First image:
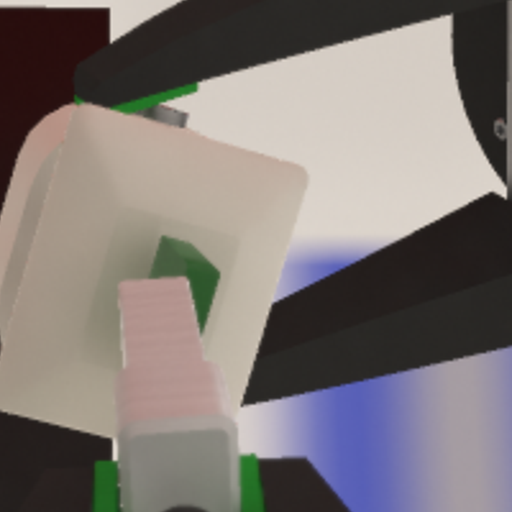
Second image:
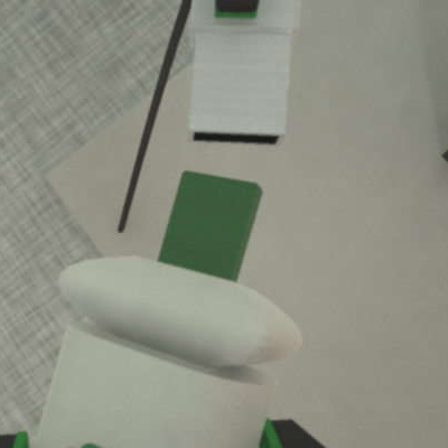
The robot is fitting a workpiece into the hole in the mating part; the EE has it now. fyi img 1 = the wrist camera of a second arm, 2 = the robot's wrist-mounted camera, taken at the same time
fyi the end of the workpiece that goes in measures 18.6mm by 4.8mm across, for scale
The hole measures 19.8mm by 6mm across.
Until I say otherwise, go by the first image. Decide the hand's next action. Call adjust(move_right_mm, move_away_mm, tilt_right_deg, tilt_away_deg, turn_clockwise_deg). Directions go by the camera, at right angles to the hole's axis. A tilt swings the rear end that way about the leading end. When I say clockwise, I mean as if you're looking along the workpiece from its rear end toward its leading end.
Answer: adjust(-3.9, -2.9, 6, -11, 21)
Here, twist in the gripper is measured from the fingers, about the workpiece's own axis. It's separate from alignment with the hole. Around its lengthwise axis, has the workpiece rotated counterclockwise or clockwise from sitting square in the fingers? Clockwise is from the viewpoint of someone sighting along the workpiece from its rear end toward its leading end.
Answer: counterclockwise
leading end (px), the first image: (184, 336)
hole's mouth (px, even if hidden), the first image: (157, 362)
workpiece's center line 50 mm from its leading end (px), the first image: (134, 263)
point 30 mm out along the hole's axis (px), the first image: (143, 265)
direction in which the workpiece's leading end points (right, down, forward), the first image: [0.15, 0.09, -0.99]
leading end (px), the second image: (222, 179)
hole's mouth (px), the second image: (235, 138)
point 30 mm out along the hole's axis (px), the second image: (226, 262)
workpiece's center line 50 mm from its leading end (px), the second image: (163, 385)
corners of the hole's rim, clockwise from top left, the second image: (193, 131), (279, 135), (275, 144), (193, 140)
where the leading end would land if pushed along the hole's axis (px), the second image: (226, 131)
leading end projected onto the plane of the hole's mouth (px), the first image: (192, 377)
